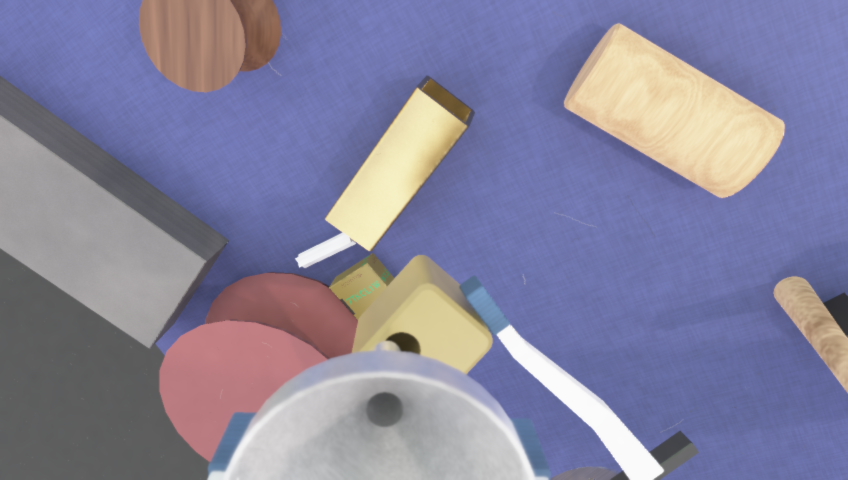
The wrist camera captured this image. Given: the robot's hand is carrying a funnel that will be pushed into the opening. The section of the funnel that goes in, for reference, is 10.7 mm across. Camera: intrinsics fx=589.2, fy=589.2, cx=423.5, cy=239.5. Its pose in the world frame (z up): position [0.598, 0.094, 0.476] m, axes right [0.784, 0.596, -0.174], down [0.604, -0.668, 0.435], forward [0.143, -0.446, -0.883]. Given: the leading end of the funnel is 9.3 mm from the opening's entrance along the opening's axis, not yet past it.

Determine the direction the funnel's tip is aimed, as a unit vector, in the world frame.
[0.00, -0.35, -0.94]
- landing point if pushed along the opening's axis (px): (387,343)
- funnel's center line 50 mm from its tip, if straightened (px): (383,435)
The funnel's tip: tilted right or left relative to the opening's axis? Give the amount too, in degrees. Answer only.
0 degrees
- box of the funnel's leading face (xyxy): [372, 340, 400, 367]
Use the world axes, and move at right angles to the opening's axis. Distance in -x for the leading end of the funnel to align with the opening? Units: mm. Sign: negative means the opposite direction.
-5
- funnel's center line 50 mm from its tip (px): (383,435)
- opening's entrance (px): (401,350)
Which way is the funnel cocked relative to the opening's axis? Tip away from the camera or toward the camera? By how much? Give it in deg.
0 degrees
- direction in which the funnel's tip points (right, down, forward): [-0.05, -0.17, 0.98]
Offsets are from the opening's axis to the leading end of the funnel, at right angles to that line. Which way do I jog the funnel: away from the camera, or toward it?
away
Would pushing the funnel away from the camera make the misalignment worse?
No
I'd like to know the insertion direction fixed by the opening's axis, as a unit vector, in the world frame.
[0.00, -0.35, -0.94]
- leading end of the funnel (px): (386,354)
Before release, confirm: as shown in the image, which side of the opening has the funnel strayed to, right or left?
Left
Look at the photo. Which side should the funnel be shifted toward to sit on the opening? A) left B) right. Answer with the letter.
B
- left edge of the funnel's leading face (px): (372,354)
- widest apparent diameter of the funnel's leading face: 28 px
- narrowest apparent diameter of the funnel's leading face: 26 px
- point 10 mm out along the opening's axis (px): (401,362)
